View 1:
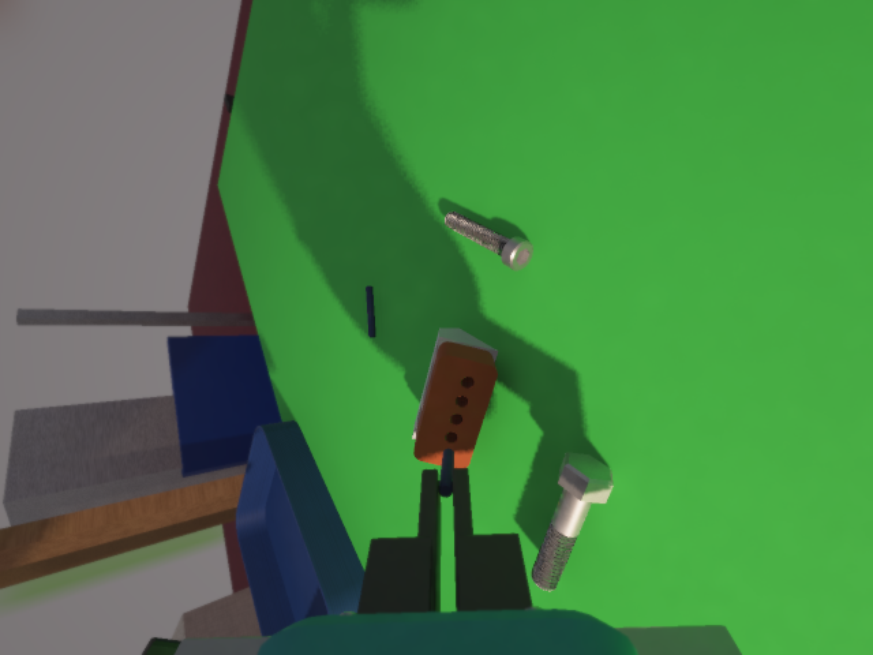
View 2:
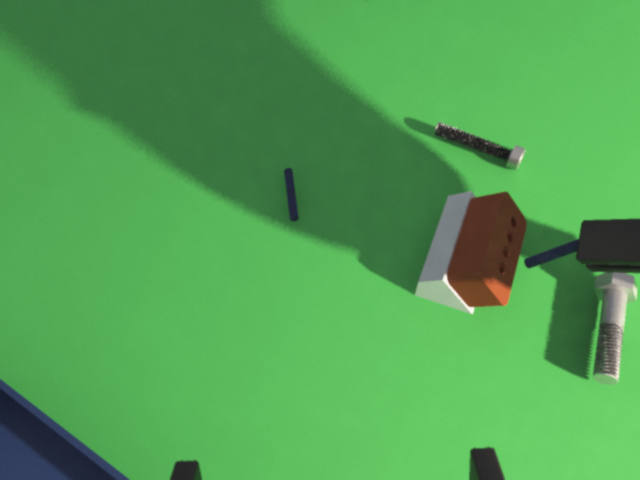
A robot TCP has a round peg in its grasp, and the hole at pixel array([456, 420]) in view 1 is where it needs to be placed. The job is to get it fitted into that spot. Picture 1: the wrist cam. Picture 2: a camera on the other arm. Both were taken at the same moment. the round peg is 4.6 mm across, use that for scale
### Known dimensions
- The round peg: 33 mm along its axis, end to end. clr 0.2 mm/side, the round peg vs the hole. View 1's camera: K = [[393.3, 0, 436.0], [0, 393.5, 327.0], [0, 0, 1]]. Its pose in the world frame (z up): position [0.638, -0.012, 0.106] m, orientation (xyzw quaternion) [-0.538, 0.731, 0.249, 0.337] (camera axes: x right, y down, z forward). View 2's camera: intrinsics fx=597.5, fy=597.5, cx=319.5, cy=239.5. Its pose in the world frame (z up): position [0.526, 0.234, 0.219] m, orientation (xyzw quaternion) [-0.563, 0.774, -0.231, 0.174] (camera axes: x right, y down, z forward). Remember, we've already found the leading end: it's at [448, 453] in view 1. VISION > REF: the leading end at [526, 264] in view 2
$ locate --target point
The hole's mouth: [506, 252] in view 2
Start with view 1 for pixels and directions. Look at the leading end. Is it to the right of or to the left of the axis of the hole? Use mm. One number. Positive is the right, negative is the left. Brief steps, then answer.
Leading end at [448, 453], hole at [456, 420]
Gap along the axis ≈ 11.6 mm
Pushed straight in, it lands at [448, 437]
Its miss has a component of 8.4 px to the left
Scale that way ≈ 2.4 px/mm
Offset = 8.4 / 2.4 = 3.5 mm
=> -3.5
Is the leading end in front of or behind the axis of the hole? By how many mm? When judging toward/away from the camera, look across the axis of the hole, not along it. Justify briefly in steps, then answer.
View 1: leading end at [448, 453], hole at [456, 420]
View 2: leading end at [526, 264], hole at [506, 252]
Let g be the gap along the axis, d the offset away from view 1's camera, and s the offset to the right in view 1
s ≈ -3.5 mm
In view 1 it looks 12.8 mm out along the axis: 0.5 g + 0.87 d + 0.02 s = 12.8
In view 2 it looks 7.3 mm out along the axis: 0.89 g - 0.19 d + 0.41 s = 7.3
Solving: g = 11.6 mm, d = 8.2 mm
=> behind, 8.2 mm
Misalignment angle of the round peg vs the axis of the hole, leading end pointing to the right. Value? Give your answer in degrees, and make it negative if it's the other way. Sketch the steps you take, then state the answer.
Leading end at [448, 453]
30 mm back along its center line: [445, 487]
If it were straight, that would be at [448, 509]
The difference has a component of 2.4 px to the left
At about 3.15 px/mm, that's 2.4 / 3.15 = 0.8 mm
Its rear end leans asin(0.8 / 30) = 2° that way, so its leading end points to the right
=> 2
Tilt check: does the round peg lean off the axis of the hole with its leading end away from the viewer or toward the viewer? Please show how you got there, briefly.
If it were straight, the round peg would be seen about 35° from end-on
It's seen about 20° from end-on
Its rear end leans 35 - 20 = 15° toward the viewer, so its leading end points away from the viewer
=> away
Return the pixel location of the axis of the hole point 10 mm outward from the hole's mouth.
[457, 433]
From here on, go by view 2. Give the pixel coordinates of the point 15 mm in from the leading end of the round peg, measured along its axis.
[560, 251]
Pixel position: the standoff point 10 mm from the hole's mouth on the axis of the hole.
[527, 249]
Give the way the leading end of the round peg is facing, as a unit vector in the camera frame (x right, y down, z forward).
[-0.71, 0.36, 0.60]
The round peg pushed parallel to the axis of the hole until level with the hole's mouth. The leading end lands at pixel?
[500, 266]
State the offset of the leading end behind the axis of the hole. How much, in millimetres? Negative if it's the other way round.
-6.5
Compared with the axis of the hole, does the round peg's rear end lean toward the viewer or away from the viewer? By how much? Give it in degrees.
away, 5°
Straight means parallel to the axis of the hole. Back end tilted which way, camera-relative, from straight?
Away from the camera.
